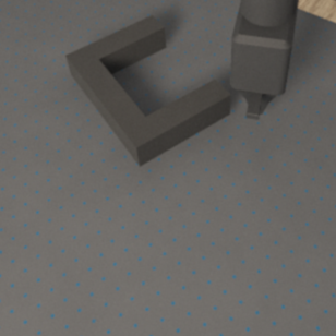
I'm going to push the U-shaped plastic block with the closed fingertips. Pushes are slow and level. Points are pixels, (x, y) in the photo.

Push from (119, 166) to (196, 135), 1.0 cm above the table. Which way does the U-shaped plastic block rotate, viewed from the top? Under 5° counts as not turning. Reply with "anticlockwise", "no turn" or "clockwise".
anticlockwise
